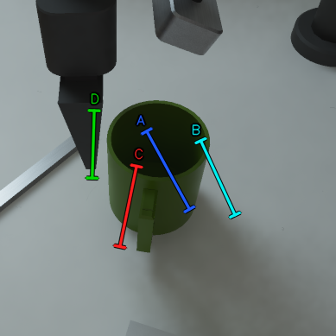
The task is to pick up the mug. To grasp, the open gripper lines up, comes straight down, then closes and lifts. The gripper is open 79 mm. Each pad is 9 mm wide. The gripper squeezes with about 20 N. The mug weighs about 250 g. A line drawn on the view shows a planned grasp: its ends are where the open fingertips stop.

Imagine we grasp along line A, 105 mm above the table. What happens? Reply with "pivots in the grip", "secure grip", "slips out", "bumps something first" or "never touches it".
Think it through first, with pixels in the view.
Open fingertips: [146, 131] and [189, 209]
Way in: clear.
Between the pads: nothing. They close 11 mm short of it.
Answer: never touches it
